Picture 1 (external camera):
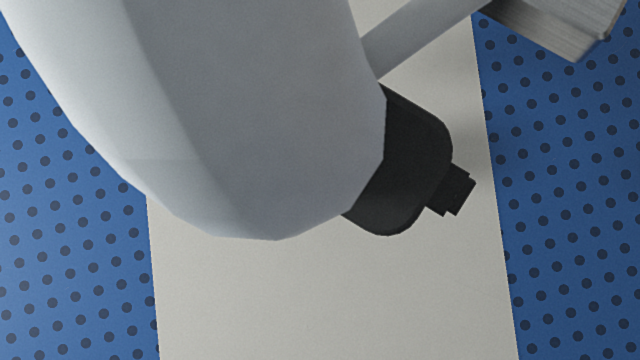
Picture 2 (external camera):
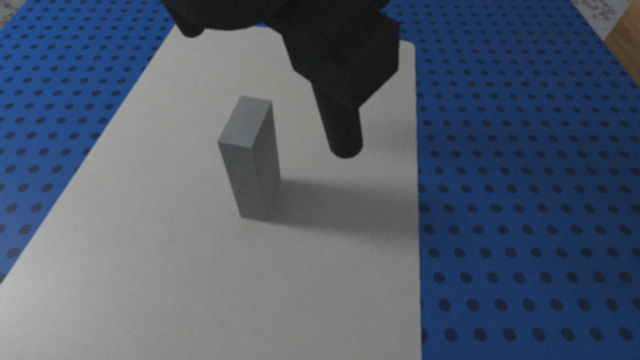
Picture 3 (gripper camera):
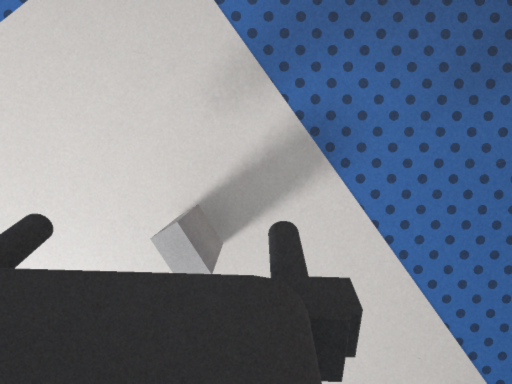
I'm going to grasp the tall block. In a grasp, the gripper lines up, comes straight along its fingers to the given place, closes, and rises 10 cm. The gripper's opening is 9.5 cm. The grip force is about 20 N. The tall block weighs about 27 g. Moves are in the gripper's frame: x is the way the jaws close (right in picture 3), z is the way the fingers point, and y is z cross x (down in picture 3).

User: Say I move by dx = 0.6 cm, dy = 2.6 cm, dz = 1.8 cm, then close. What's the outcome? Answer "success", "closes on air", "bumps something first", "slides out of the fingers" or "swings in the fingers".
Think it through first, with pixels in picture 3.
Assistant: Open fingertips: [92, 257] and [276, 262]
Their height above the table: 5.1 cm
Way in: clear.
The fingers overlap it by 1.6 cm from their tips.
Width at the pads: 2.0 cm
Once gripped, the pads press on it about 10° from head-on.
Weight: about 27 g
Center of mass: [192, 241]
The pads can hold that.
Answer: success

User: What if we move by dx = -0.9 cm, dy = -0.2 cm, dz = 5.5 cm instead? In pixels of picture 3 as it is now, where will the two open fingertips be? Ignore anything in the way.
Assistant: [86, 180] and [249, 185]

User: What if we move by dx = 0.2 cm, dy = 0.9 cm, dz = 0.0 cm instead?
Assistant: [61, 243] and [270, 249]
